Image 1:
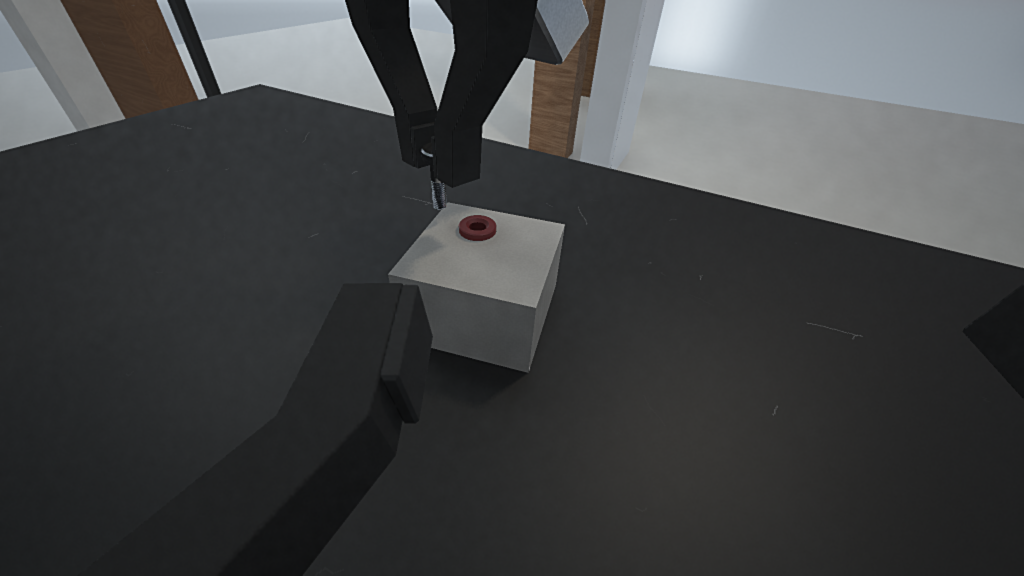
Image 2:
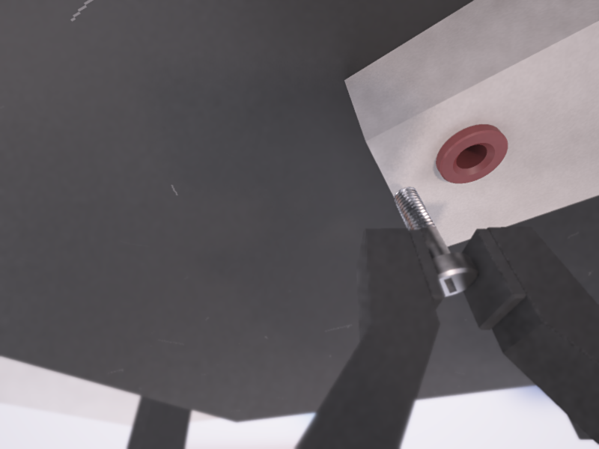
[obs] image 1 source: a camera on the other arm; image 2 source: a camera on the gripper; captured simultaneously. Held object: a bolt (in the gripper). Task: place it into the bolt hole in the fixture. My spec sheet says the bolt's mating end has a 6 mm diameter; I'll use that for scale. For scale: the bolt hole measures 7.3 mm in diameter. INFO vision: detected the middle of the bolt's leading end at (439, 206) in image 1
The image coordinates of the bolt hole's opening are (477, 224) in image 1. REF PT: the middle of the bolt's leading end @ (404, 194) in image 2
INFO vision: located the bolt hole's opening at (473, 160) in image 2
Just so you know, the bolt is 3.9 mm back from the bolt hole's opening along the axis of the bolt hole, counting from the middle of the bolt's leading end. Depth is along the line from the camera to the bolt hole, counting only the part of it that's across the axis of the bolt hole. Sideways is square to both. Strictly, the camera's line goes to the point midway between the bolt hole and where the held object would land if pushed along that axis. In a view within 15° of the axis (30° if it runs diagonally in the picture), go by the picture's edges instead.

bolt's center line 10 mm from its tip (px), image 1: (438, 185)
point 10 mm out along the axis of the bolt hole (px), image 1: (477, 203)
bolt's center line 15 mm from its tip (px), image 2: (427, 240)
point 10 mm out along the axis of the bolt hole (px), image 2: (492, 186)
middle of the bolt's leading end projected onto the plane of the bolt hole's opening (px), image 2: (400, 184)
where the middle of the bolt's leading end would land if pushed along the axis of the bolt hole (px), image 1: (440, 214)
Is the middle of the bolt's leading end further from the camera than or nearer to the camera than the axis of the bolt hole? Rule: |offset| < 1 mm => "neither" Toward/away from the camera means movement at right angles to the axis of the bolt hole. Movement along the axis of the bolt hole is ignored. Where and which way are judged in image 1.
further
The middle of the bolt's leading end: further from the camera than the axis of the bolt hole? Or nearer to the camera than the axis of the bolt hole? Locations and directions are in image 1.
further
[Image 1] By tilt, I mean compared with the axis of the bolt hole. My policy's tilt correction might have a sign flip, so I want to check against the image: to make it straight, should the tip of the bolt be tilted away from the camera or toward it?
The tip should be tilted toward the camera.
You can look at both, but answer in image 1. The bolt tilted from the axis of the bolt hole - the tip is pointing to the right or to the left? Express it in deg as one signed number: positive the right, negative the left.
-1
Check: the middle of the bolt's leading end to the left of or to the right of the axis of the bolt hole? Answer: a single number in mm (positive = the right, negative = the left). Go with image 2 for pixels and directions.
-17.5
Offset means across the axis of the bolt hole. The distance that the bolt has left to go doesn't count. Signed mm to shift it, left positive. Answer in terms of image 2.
-17.5 mm
